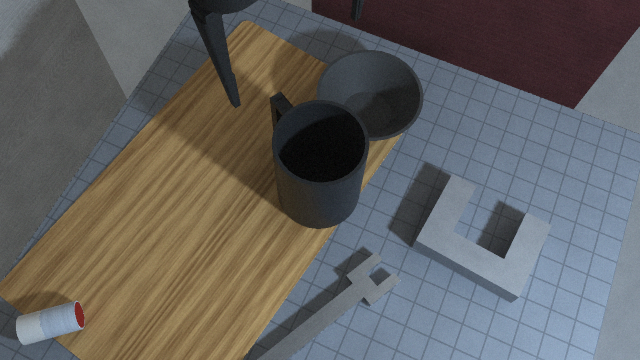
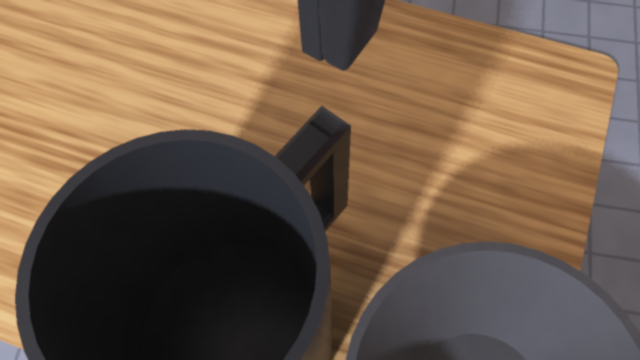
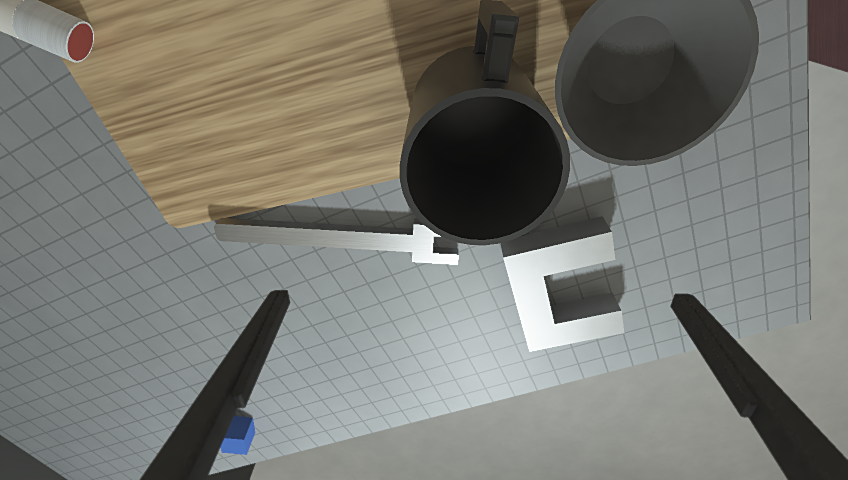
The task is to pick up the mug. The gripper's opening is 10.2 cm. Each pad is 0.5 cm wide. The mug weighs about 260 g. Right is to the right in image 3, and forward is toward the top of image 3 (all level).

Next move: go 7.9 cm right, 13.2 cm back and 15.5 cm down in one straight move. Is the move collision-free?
Yes
